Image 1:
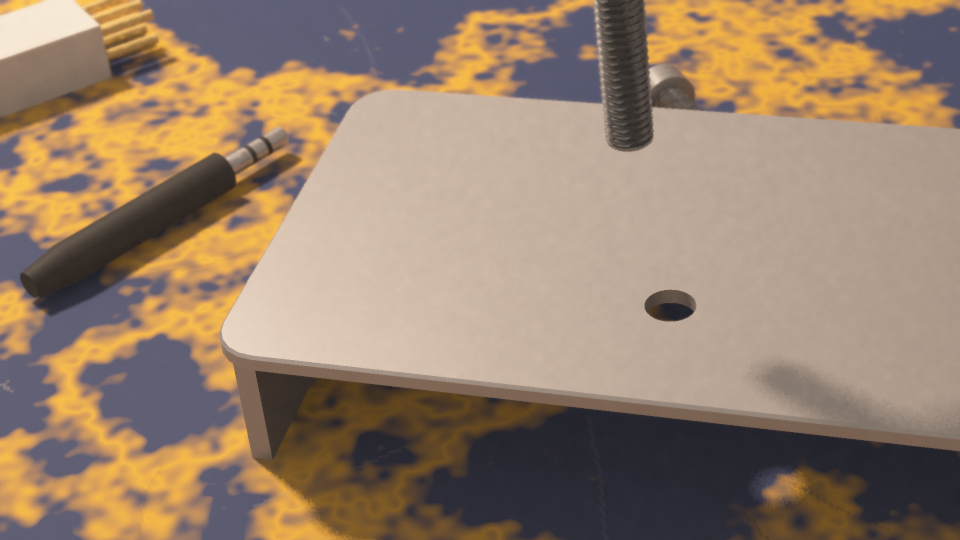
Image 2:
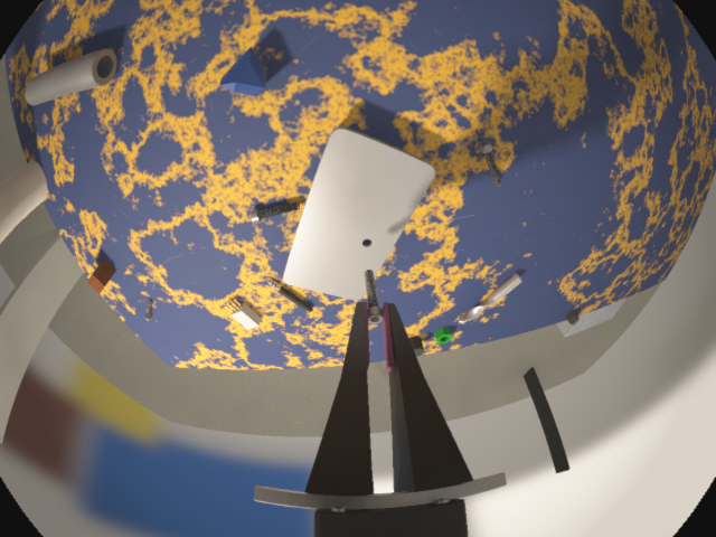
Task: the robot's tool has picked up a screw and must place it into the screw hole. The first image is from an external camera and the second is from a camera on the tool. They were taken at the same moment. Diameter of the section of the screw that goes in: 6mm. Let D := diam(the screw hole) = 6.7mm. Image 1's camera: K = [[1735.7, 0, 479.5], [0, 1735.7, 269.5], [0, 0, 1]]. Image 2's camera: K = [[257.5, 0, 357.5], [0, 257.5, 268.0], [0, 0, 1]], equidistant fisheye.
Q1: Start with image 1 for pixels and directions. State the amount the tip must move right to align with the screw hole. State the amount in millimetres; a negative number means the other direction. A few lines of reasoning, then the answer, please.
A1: Tip at (629, 139), screw hole at (670, 305)
Gap along the axis ≈ 25.4 mm
Pushed straight in, it lands at (634, 304)
Its miss has a component of 36.0 px left
Scale that way ≈ 7.74 px/mm
Offset = 36.0 / 7.74 = 4.7 mm
Answer: 4.7

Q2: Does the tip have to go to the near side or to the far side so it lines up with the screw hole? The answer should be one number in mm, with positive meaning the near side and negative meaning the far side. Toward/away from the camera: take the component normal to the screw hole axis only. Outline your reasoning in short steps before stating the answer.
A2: Image 1: tip at (629, 139), screw hole at (670, 305)
Image 2: tip at (368, 272), screw hole at (367, 243)
Let g be the gap along the axis, d the offset away from image 1's camera, and s the offset to the right in image 1
s ≈ -4.7 mm
In image 1 it looks 20.2 mm out along the axis: 0.79 g + 0.62 d + 0.01 s = 20.2
In image 2 it looks -1.9 mm across the axis (right is positive): -0.94 d + 0.35 s = -1.9
Solving: g = 25.4 mm, d = 0.3 mm
Answer: 0.3

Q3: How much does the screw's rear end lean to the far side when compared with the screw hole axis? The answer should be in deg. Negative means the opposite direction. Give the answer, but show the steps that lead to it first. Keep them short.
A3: Tip at (629, 139)
10 mm back along its center line: (624, 68)
If it were straight, that would be at (627, 67)
The difference has a component of 0.4 px to the near side
At about 4.3 px/mm, that's 0.4 / 4.3 = 0.1 mm
Its rear end leans asin(0.1 / 10) = 1° that way, so its tip points to the far side
Answer: -1

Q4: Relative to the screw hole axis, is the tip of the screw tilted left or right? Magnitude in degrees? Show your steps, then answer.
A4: Tip at (629, 139)
10 mm back along its center line: (624, 68)
If it were straight, that would be at (627, 67)
The difference has a component of 3.6 px left
At about 8.52 px/mm, that's 3.6 / 8.52 = 0.4 mm
Its rear end leans asin(0.4 / 10) = 2° that way, so its tip points right
Answer: 2 degrees right
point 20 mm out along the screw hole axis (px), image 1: (668, 177)
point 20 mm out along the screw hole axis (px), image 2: (370, 261)
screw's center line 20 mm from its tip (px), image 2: (372, 297)
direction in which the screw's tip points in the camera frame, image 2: [-0.07, -0.69, 0.72]
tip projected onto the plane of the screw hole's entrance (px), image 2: (365, 248)
